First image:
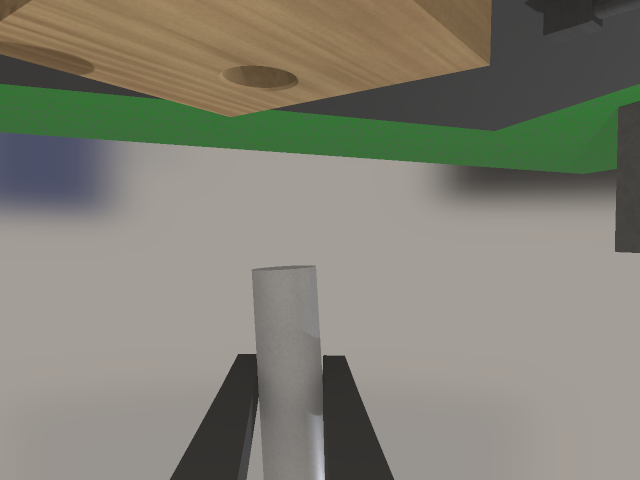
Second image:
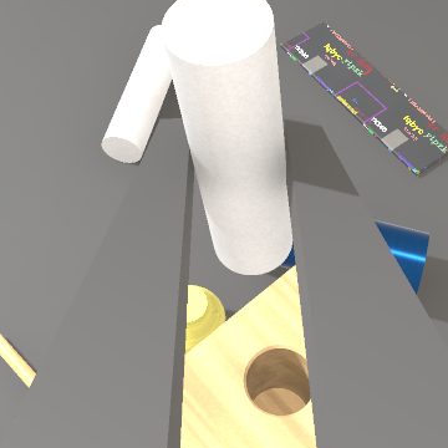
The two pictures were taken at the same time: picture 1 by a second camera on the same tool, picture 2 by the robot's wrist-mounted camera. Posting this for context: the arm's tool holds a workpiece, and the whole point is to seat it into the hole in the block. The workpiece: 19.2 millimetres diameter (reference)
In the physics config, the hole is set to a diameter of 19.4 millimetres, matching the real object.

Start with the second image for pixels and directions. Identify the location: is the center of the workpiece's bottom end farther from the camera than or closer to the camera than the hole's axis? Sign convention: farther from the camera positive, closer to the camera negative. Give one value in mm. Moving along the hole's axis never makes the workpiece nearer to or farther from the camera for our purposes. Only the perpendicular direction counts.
+15.3

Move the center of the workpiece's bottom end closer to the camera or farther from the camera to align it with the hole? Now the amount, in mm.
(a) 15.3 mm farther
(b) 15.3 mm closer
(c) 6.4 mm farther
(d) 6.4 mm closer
b

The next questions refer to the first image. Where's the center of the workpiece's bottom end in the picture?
(283, 267)

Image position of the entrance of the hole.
(259, 79)

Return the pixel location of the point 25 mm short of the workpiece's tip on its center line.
(288, 351)

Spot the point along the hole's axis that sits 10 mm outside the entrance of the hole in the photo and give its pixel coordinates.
(258, 117)

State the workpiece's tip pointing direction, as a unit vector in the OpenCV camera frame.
[-0.06, -1.00, 0.00]

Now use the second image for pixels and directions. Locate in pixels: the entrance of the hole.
(280, 380)

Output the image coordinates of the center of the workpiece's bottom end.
(253, 239)

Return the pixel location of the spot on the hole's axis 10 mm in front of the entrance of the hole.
(281, 366)

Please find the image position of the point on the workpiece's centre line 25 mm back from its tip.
(243, 181)

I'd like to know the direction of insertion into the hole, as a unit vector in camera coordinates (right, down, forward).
[0.01, 0.61, 0.79]

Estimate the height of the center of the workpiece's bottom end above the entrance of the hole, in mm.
51.0

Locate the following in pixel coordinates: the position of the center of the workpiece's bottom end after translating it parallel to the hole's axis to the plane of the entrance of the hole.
(254, 328)

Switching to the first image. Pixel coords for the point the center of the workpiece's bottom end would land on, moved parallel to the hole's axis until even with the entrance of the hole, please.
(287, 97)

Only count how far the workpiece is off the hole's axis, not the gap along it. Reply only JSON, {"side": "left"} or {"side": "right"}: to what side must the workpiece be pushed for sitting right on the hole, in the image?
{"side": "left"}
